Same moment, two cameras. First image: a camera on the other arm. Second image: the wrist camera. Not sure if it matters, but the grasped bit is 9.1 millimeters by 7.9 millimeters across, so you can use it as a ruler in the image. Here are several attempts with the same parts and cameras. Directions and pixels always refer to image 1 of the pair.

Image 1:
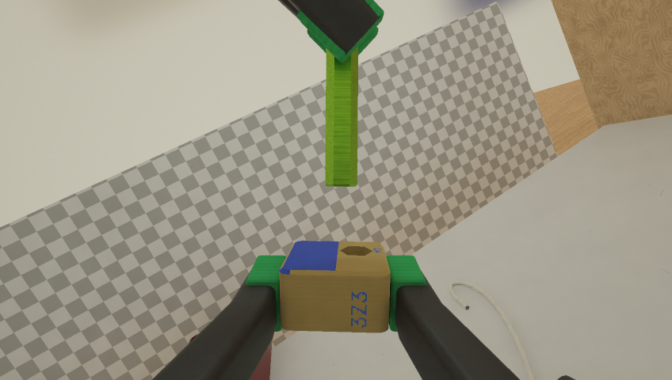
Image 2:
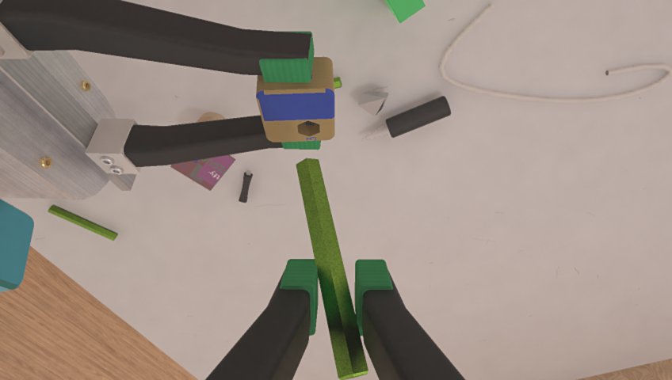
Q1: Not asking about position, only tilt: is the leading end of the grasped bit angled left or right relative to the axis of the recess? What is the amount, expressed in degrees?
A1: 0°
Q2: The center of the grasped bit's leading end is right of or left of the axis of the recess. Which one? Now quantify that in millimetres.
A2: Left, 5 mm
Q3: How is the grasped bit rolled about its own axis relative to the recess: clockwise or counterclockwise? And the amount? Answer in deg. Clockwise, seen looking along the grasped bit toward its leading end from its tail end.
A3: Counterclockwise, 4°
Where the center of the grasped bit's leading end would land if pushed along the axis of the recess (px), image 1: [340, 250]
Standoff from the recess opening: 19 mm

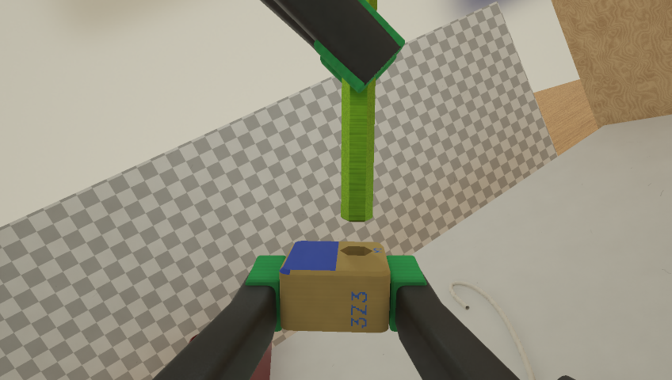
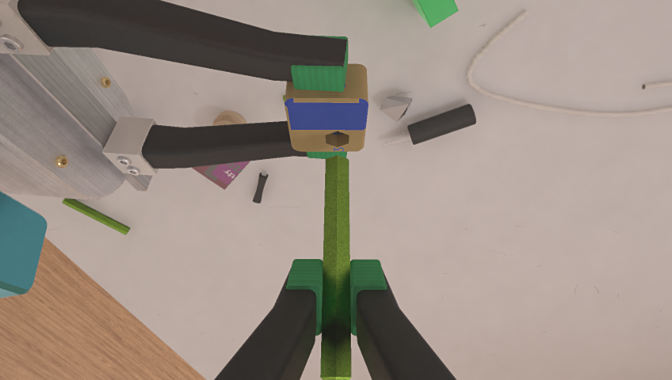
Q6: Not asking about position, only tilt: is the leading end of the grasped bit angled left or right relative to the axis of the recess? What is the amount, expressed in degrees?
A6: 0°
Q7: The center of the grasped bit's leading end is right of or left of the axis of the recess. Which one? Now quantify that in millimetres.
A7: 0 mm
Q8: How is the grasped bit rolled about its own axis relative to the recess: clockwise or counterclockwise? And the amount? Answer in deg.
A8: 0°
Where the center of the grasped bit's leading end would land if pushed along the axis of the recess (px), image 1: [356, 250]
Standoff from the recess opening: 9 mm
